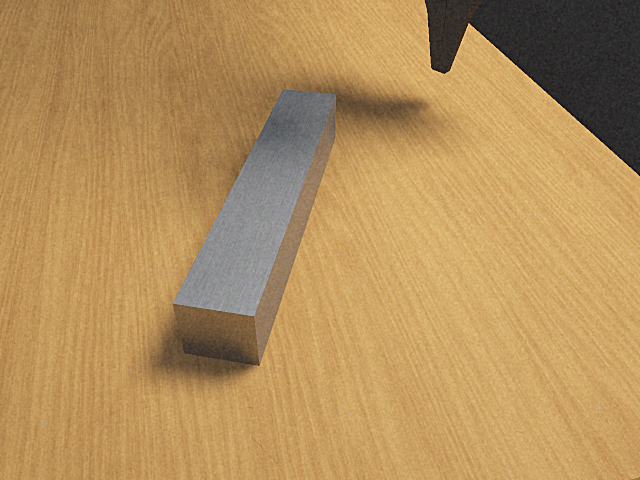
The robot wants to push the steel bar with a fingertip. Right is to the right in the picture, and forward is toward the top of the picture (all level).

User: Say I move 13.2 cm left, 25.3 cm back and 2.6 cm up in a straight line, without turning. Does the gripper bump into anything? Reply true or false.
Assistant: false
